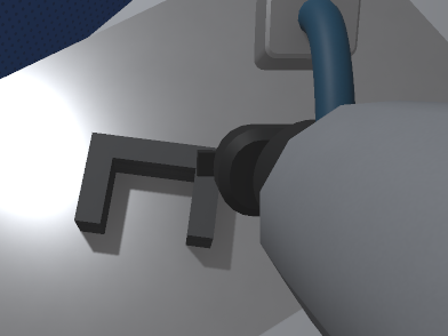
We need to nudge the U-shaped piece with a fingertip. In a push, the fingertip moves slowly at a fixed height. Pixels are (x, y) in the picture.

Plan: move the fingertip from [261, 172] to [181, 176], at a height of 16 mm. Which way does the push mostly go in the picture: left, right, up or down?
left

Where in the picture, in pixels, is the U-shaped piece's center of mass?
[152, 180]

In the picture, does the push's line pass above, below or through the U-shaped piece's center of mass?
Through it

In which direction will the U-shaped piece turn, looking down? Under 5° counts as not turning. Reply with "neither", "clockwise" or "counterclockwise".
neither
